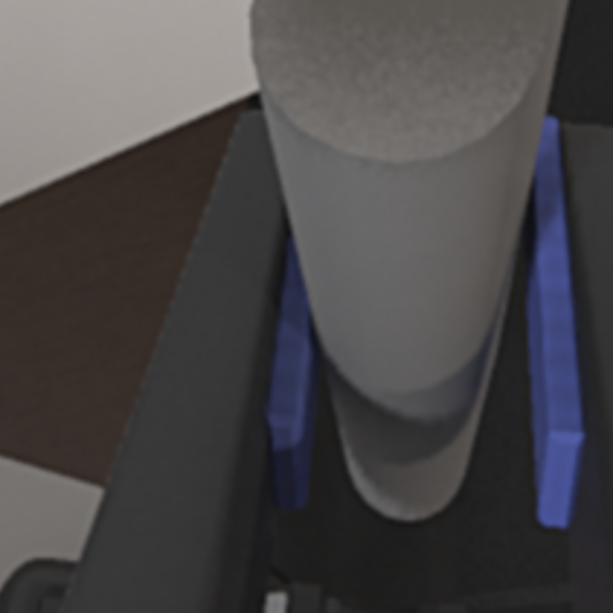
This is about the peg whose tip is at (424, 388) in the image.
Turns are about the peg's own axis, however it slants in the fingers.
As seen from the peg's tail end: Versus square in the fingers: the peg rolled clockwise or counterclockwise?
clockwise
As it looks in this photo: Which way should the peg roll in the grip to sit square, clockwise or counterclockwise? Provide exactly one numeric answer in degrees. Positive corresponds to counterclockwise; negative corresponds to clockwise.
16
